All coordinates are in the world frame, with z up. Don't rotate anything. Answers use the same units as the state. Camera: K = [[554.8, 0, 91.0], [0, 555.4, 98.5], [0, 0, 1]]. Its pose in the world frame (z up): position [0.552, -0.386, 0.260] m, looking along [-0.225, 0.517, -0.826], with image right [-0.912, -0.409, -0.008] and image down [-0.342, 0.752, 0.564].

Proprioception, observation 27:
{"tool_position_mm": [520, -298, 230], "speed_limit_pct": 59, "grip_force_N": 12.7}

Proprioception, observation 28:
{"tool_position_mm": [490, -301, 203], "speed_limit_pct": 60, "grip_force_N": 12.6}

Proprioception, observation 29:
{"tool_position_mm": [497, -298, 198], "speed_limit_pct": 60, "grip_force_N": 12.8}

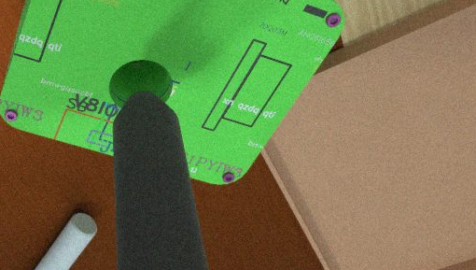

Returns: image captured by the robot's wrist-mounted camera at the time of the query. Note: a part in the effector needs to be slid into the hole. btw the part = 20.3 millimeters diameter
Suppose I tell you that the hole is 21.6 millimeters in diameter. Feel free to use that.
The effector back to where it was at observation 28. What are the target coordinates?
[490, -301, 203]
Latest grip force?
12.8 N
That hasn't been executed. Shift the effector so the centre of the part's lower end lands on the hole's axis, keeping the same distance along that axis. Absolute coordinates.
[497, -297, 198]
